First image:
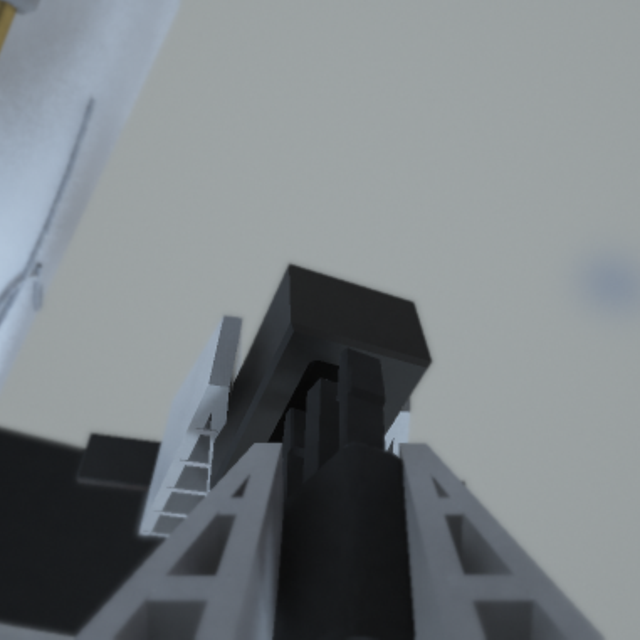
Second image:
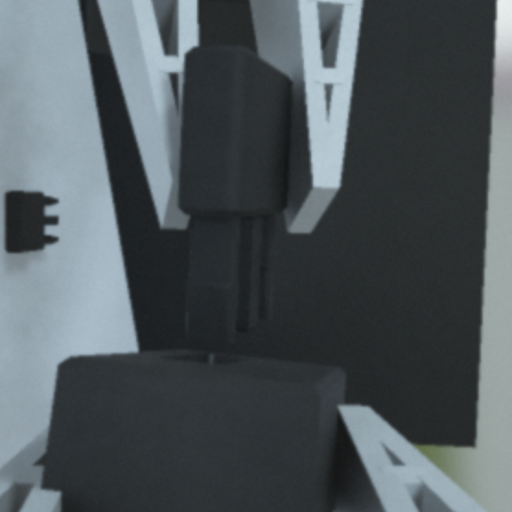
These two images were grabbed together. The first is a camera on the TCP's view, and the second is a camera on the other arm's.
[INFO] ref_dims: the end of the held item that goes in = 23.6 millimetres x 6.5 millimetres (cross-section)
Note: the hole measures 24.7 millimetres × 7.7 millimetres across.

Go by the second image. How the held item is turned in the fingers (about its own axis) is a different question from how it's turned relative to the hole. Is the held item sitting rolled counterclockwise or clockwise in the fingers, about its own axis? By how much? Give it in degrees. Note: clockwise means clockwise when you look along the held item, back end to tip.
clockwise, 30°

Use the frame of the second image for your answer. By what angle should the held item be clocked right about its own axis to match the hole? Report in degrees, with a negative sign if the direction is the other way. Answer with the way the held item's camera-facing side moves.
+6

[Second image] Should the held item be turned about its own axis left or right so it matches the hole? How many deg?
right, 6°

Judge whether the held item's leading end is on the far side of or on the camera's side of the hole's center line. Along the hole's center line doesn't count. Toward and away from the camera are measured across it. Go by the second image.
far side

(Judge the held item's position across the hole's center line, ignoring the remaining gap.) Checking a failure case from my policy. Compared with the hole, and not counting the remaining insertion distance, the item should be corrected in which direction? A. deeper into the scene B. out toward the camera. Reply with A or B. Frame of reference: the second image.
B

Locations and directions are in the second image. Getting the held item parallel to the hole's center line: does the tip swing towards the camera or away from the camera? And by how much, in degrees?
towards, 11°

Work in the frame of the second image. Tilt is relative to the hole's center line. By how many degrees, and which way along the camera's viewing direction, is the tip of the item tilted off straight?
11° away from the camera

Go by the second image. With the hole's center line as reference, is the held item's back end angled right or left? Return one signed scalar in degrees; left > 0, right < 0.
+3

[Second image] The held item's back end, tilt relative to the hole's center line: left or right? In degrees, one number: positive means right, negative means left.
-3
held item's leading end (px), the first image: [331, 388]
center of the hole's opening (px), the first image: [305, 413]
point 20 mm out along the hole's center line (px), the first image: [310, 512]
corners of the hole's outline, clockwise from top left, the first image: [311, 358], [352, 369], [299, 461], [261, 453]
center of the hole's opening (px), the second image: [211, 358]
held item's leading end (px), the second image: [232, 327]
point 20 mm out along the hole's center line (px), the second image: [225, 211]
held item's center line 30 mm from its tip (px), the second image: [240, 128]
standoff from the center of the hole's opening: 4.2 mm
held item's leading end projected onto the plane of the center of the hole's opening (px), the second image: [229, 356]
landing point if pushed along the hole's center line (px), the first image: [329, 370]
